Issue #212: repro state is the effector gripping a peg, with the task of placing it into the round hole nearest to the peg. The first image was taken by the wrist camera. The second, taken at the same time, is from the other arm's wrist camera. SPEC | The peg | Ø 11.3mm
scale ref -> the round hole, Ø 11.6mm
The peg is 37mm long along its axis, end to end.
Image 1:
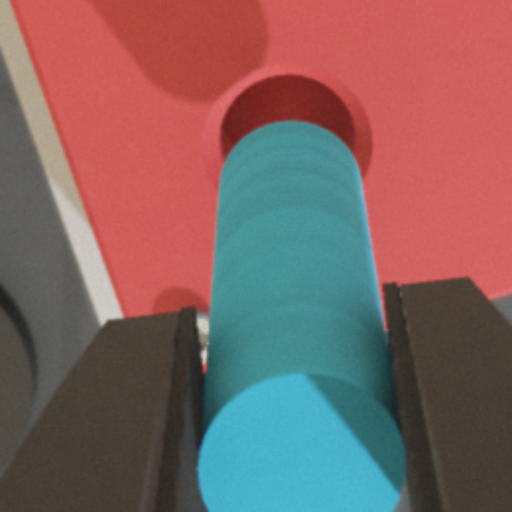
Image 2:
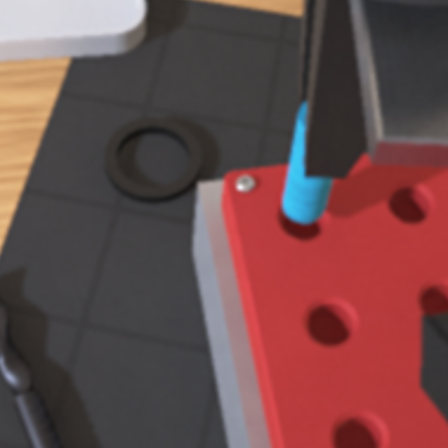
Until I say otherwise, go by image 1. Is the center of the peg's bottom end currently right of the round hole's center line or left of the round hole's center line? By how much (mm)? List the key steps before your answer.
Tip at (290, 188), round hole at (287, 145)
Gap along the axis ≈ 7.0 mm
Pushed straight in, it lands at (288, 155)
Its miss has a component of 0.7 px right
Scale that way ≈ 11.94 px/mm
Offset = 0.7 / 11.94 = 0.1 mm
Answer: right, 0.1 mm

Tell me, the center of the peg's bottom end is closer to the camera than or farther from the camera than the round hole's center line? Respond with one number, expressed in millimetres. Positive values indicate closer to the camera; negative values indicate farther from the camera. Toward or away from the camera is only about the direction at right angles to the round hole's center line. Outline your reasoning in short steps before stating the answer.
Image 1: tip at (290, 188), round hole at (287, 145)
Image 2: tip at (304, 204), round hole at (303, 218)
Let g be the gap along the axis, d the offset away from image 1's camera, and s the offset to the right in image 1
s ≈ 0.1 mm
In image 1 it looks 3.3 mm out along the axis: 0.36 g + 0.93 d = 3.3
In image 2 it looks 3.5 mm out along the axis: 0.53 g - 0.17 d - 0.83 s = 3.5
Solving: g = 7.0 mm, d = 0.8 mm
Answer: -0.8

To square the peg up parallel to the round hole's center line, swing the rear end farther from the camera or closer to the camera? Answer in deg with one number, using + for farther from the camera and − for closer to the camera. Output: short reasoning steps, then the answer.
Tip at (290, 188)
30 mm back along its center line: (299, 398)
If it were straight, that would be at (299, 388)
The difference has a component of 9.9 px farther from the camera
At about 15.67 px/mm, that's 9.9 / 15.67 = 0.6 mm
Its rear end leans asin(0.6 / 30) = 1° that way, so its tip points closer to the camera
Answer: -1
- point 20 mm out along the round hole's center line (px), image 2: (315, 176)
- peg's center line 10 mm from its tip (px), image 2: (309, 182)
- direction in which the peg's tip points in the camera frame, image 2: [0.04, 0.63, 0.78]
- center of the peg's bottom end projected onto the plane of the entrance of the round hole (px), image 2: (300, 218)
